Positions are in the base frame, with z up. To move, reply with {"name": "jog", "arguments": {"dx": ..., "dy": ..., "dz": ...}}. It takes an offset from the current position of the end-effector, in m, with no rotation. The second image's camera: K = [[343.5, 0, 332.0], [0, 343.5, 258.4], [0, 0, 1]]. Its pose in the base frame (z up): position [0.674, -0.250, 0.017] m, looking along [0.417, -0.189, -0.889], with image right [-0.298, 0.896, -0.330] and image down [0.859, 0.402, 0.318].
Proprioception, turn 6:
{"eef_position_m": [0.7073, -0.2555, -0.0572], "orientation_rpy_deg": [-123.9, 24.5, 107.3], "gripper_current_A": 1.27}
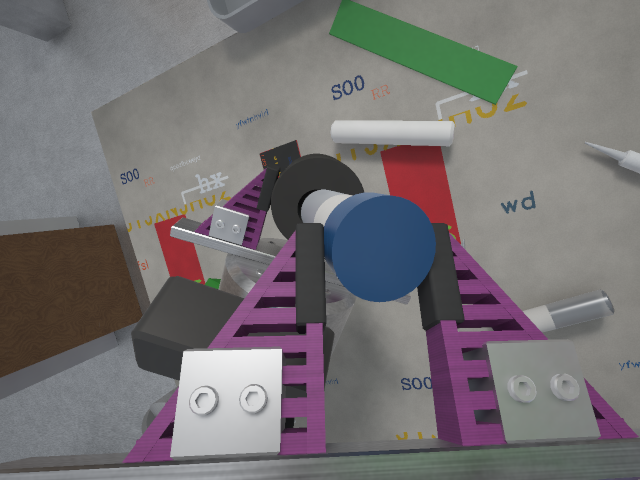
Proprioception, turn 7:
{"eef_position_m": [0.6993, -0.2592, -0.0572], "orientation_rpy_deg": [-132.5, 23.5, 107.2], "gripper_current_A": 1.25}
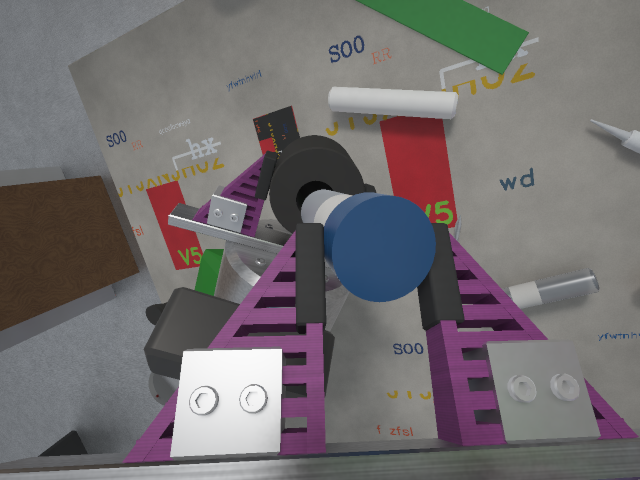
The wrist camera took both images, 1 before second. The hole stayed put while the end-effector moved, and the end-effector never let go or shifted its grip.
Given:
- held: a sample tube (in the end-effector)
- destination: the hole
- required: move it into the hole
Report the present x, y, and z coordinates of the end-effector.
[0.6993, -0.2592, -0.0572]
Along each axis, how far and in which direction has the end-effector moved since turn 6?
[-0.0080, -0.0037, 0.0000]
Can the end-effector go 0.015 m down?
{"name": "jog", "arguments": {"dx": 0.0000, "dy": 0.0000, "dz": -0.0150}}
